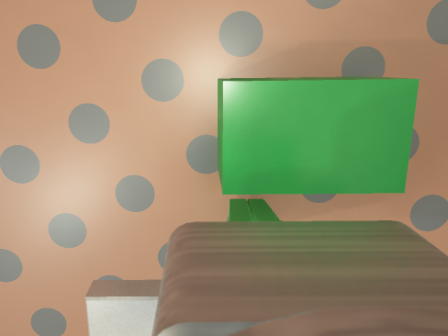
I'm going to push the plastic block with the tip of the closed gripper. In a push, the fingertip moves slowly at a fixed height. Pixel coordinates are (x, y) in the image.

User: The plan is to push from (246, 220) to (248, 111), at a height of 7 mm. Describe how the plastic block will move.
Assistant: It slides, and turns clockwise by about 40° (seen from above).
